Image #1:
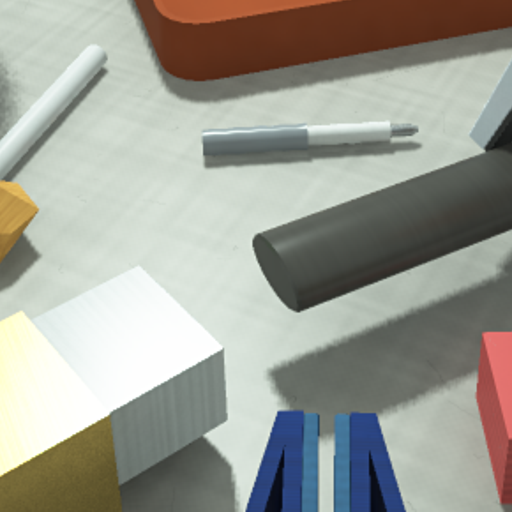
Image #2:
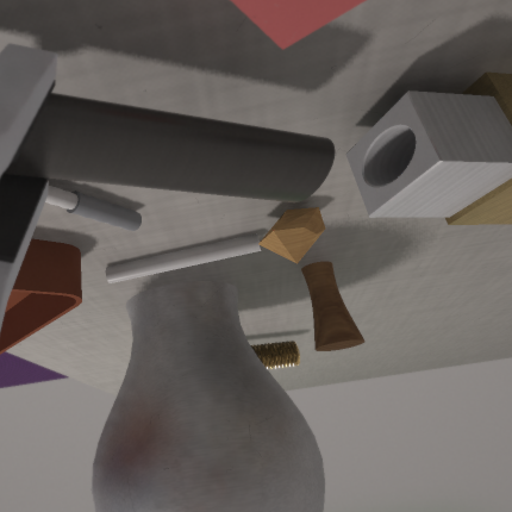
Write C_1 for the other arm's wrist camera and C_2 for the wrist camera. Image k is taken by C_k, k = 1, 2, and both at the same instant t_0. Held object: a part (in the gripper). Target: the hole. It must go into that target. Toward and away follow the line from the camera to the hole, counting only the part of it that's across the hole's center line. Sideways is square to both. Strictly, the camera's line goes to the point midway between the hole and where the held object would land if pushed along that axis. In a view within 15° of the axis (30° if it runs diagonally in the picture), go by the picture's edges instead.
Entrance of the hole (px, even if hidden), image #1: (183, 340)
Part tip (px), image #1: (274, 273)
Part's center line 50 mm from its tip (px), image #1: (452, 207)
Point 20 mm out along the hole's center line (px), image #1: (254, 302)
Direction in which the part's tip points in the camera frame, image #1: [-0.89, 0.27, -0.36]
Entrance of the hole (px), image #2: (386, 157)
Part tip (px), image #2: (309, 171)
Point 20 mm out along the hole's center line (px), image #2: (325, 155)
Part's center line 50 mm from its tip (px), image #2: (136, 148)
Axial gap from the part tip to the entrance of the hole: 0.0263 m
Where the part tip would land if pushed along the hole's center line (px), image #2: (392, 172)
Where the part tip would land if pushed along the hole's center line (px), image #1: (181, 323)
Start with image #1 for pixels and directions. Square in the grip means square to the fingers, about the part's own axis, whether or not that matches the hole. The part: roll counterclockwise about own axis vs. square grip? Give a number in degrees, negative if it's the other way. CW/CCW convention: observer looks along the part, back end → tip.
-10.8
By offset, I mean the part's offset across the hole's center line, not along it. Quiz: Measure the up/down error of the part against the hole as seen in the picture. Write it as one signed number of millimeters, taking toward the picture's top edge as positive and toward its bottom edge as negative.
+3.5 mm
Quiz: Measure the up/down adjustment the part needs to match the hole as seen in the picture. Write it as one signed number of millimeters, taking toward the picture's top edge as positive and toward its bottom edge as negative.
-3.5 mm
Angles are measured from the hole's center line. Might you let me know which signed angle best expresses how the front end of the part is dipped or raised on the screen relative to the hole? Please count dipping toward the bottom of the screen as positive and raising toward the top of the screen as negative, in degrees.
-7.5°
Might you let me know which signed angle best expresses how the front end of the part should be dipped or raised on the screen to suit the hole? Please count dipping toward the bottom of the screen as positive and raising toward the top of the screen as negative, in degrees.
+7.5°
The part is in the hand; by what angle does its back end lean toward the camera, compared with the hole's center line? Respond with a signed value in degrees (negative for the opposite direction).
6.2
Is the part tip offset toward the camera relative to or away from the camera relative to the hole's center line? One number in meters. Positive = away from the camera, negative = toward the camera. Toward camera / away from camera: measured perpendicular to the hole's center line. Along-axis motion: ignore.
-0.0035
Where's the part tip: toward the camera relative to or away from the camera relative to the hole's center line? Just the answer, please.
Toward
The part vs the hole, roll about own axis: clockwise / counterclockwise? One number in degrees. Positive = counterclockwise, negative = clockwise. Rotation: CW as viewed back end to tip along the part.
7.5
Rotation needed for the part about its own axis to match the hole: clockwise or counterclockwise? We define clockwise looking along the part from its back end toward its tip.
Clockwise
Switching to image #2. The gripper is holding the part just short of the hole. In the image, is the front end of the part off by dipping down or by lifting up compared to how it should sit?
down
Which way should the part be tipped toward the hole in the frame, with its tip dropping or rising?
rising
